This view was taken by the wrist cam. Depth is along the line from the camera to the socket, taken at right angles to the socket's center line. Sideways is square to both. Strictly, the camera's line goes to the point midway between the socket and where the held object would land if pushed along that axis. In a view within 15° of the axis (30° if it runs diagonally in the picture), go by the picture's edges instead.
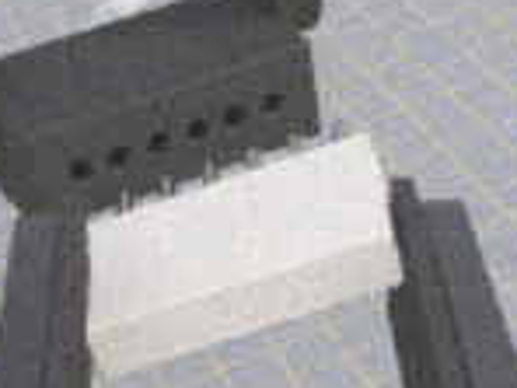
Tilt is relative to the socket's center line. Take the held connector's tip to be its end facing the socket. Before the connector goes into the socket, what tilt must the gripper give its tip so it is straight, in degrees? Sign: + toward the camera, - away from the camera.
+16.4°
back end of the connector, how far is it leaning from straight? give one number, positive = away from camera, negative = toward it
-16.4°
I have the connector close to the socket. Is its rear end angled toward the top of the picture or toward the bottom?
Bottom
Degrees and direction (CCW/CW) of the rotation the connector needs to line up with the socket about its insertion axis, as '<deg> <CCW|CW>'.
12.0 CW
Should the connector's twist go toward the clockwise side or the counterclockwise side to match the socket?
clockwise
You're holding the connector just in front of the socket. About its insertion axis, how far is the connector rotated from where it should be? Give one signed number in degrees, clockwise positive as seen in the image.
-12.0°
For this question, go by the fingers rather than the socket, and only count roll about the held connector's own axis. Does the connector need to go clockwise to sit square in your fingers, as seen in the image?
Yes
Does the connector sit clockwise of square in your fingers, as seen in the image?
No
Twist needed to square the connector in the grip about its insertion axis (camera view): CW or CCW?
CW
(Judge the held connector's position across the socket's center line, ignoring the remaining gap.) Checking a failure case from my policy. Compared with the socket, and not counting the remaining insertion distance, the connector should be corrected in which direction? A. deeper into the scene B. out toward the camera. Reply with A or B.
A
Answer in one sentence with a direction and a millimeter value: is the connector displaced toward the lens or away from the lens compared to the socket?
It is displaced 2 mm toward the lens.
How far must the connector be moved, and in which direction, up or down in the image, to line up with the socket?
2 mm down
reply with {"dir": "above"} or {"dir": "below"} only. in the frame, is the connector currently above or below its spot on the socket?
{"dir": "above"}
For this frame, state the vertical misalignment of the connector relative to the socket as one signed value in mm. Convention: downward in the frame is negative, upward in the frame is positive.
+2 mm
